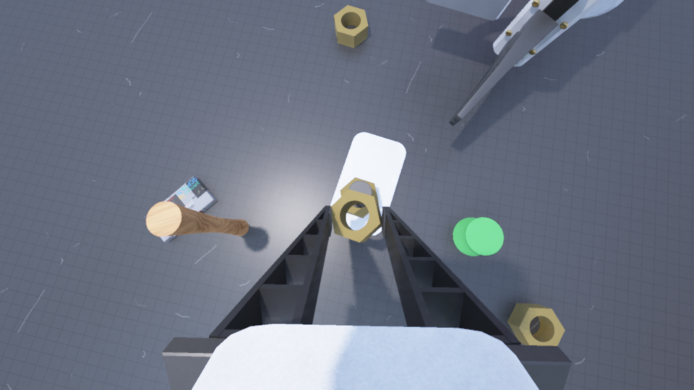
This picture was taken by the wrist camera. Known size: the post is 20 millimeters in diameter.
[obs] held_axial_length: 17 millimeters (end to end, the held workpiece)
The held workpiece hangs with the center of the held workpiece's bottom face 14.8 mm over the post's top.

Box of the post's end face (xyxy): [349, 181, 371, 203]
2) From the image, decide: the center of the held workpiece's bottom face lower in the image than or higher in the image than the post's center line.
Lower
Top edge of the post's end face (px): (360, 181)
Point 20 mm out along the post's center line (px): (361, 187)
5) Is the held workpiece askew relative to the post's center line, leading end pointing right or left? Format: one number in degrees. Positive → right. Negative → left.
+14
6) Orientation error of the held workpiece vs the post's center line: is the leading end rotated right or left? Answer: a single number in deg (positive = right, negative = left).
+14
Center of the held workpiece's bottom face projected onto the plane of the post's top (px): (358, 218)
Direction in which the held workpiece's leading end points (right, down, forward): [0.26, 0.17, 0.95]
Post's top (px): (360, 191)
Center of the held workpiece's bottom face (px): (359, 217)
